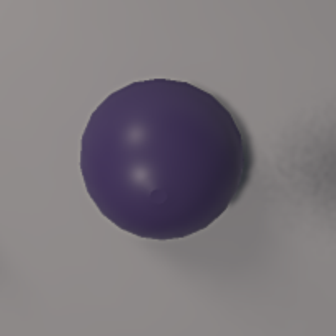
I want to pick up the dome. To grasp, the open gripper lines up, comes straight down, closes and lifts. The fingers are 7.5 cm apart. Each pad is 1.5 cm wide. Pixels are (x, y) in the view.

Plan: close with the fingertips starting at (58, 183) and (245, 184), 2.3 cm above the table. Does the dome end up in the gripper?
No.
